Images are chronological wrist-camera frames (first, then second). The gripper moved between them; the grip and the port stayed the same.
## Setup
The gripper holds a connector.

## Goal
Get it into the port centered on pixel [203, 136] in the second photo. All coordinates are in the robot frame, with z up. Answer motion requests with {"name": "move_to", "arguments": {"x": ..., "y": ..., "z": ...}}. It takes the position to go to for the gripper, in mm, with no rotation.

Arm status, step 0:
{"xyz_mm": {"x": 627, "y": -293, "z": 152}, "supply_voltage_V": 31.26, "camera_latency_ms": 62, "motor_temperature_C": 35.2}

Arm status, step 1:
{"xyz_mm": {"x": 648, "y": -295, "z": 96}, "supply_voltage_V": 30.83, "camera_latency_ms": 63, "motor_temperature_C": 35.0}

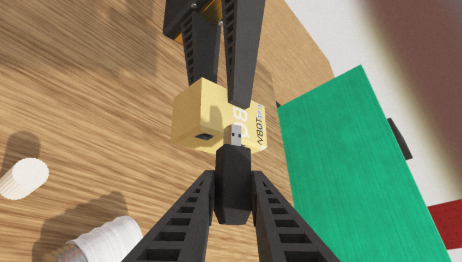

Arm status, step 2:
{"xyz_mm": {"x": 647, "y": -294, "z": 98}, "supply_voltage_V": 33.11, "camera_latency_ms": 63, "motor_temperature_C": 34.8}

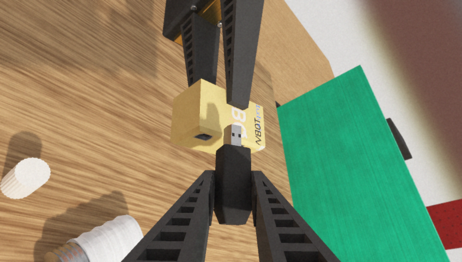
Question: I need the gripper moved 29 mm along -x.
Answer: {"name": "move_to", "arguments": {"x": 618, "y": -294, "z": 98}}
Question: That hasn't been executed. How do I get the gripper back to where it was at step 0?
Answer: {"name": "move_to", "arguments": {"x": 627, "y": -293, "z": 152}}
